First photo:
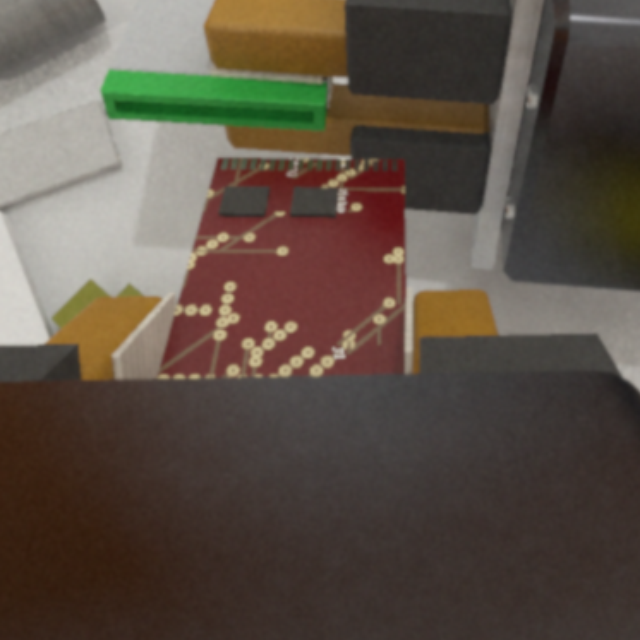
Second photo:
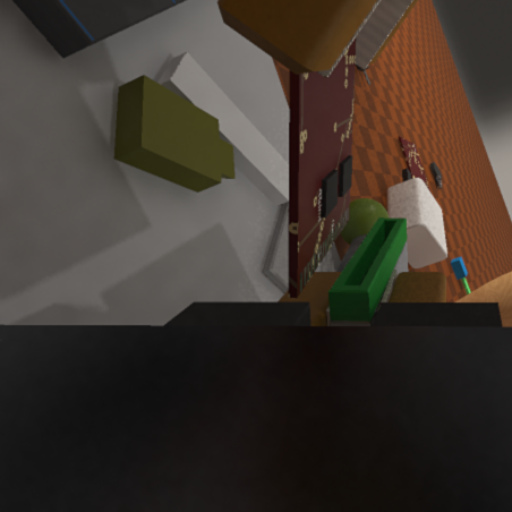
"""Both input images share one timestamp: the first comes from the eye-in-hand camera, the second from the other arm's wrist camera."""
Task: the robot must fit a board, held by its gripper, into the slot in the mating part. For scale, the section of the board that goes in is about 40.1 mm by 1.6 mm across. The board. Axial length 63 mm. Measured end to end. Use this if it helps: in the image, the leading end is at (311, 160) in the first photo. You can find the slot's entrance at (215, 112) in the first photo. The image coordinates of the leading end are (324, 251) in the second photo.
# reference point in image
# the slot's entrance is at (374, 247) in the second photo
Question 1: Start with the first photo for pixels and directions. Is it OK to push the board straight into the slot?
No. Swing the board's back end 5° away from the camera, pivoting on its leading end. Turn it 3° clockwise, as seen from its back end. Move the board 21.9 mm left and 1.7 mm towards the camera. Then slide it straight in.
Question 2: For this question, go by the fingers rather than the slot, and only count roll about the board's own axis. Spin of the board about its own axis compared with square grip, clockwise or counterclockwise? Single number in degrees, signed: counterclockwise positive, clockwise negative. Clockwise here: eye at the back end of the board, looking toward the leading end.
-3
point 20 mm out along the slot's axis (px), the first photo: (197, 183)
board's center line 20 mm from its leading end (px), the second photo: (326, 160)
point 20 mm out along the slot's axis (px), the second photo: (370, 171)
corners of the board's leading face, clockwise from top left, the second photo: (342, 220), (348, 220), (297, 298), (288, 297)
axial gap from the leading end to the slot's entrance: 7.6 mm
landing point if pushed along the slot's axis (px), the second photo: (326, 285)
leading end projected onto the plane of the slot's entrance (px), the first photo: (314, 135)
